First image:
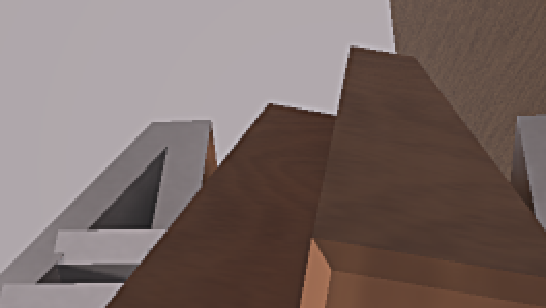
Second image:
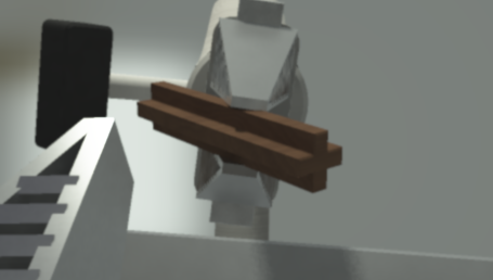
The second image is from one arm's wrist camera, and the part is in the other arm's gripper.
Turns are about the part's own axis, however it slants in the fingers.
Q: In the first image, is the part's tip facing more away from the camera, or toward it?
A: away
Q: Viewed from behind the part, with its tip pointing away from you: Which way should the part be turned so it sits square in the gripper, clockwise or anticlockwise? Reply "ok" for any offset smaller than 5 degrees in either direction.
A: anticlockwise
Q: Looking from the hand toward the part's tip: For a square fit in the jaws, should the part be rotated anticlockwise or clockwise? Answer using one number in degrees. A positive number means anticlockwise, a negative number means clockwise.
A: 10.8
